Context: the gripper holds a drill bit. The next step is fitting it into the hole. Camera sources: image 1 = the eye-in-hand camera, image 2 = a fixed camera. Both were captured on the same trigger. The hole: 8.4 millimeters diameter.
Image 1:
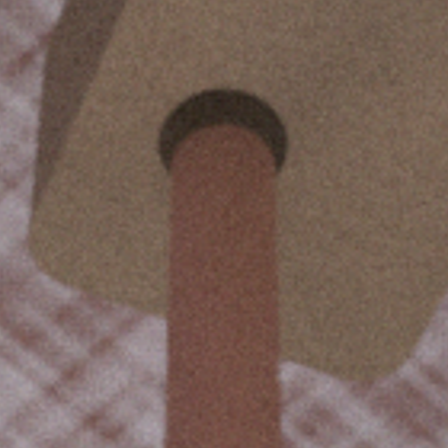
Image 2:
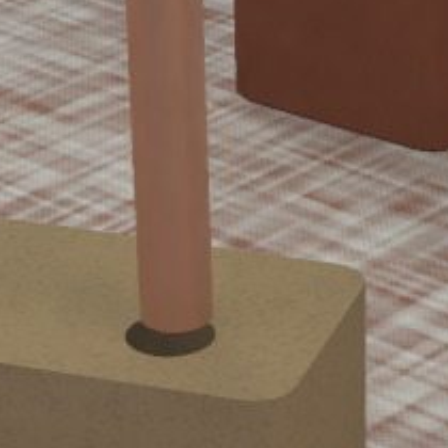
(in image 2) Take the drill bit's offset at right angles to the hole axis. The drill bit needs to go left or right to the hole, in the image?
Left
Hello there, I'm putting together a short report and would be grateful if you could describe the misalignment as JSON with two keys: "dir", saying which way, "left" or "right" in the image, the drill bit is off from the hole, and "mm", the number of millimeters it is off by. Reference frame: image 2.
{"dir": "right", "mm": 0.6}
